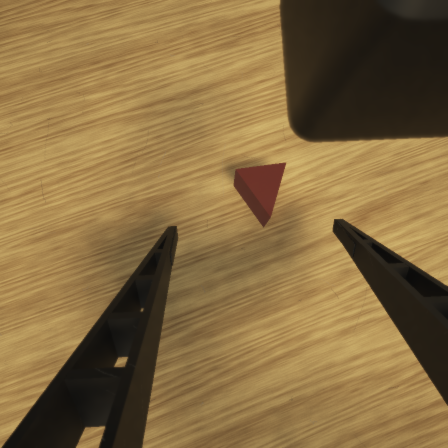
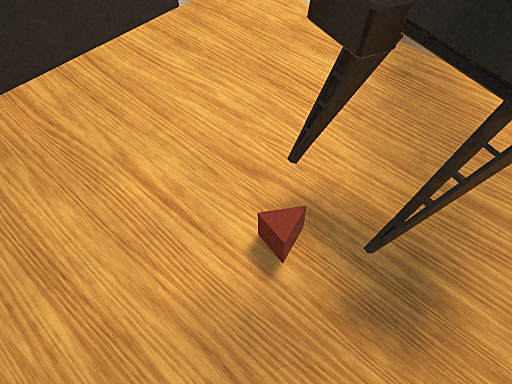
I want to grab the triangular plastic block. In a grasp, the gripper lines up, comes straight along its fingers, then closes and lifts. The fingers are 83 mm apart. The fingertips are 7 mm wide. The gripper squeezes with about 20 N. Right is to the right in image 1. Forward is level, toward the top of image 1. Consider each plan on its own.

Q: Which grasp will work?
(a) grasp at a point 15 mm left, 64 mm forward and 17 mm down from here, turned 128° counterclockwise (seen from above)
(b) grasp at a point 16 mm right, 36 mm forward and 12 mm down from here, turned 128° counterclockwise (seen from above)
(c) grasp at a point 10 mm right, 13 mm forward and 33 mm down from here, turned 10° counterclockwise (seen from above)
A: (c)

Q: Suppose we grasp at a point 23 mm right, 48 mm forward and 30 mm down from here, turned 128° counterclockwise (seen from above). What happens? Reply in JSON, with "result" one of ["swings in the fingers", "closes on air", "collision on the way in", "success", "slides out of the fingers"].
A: {"result": "closes on air"}

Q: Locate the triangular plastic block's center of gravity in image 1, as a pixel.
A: (261, 190)

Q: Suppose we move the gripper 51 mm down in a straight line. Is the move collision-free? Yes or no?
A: No

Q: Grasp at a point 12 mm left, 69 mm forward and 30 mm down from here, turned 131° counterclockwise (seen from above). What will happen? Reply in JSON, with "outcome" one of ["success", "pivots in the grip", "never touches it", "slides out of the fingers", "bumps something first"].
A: {"outcome": "bumps something first"}

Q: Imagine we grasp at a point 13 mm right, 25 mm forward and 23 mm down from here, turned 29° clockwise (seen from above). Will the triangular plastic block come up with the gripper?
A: Yes.

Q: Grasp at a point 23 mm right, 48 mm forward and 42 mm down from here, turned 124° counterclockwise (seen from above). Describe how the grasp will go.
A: A finger hits the table on the way in.

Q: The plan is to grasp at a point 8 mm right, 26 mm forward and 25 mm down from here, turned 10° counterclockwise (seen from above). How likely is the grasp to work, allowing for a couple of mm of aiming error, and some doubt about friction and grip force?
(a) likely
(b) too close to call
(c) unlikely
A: a

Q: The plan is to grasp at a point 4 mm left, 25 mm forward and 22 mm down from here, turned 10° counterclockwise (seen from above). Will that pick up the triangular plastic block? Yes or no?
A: Yes

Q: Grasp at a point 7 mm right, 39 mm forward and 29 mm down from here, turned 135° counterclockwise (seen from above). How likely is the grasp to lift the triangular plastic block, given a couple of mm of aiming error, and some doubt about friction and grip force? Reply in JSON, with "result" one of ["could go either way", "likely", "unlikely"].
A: {"result": "could go either way"}

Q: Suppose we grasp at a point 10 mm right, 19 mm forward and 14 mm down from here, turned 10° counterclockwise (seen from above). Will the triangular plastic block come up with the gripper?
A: Yes.

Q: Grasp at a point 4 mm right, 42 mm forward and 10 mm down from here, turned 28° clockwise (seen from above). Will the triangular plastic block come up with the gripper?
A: No.
